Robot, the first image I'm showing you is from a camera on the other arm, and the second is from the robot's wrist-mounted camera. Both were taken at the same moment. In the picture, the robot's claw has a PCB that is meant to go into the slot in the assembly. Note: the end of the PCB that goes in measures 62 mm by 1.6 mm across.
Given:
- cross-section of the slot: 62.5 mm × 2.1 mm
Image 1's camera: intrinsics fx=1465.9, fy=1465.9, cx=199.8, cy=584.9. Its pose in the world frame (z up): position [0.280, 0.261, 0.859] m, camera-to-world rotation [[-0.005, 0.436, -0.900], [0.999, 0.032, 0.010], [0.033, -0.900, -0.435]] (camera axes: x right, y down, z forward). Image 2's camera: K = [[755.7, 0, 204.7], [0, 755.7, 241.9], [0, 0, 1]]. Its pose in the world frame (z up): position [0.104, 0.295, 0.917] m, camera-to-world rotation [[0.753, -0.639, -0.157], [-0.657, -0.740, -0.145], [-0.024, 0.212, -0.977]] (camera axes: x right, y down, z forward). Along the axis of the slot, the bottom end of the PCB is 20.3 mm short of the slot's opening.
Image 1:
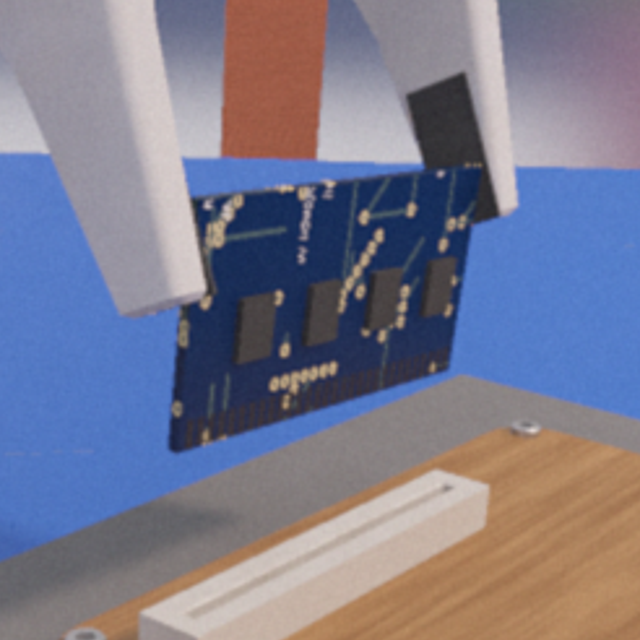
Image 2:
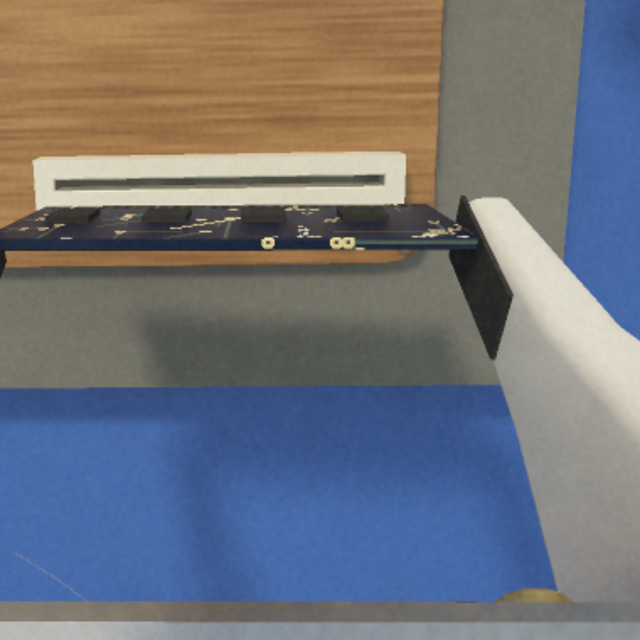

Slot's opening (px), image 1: (332, 542)
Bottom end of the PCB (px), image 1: (323, 406)
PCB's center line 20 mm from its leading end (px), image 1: (342, 258)
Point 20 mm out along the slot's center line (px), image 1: (343, 407)
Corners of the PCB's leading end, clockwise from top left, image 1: (172, 449), (436, 369), (445, 372), (182, 453)
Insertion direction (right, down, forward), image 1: [-0.03, 0.90, 0.44]
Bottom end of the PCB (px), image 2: (232, 209)
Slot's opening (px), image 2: (218, 183)
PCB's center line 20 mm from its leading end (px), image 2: (226, 230)
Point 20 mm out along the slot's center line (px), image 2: (217, 200)
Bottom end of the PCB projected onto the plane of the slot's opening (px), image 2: (231, 191)
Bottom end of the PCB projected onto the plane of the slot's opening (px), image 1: (313, 544)
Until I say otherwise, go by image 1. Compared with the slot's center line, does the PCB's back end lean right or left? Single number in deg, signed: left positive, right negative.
-3
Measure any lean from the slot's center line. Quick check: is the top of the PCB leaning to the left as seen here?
No.
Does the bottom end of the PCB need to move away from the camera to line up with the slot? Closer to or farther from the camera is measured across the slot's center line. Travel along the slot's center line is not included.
Yes
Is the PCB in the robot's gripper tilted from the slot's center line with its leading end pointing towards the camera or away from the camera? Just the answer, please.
Towards
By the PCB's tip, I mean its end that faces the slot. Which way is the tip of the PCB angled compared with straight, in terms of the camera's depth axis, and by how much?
Toward the camera, 2°
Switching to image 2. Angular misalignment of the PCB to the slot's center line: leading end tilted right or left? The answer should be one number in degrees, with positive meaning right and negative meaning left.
3
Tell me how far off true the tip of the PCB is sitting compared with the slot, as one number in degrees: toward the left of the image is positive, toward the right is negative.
-3°
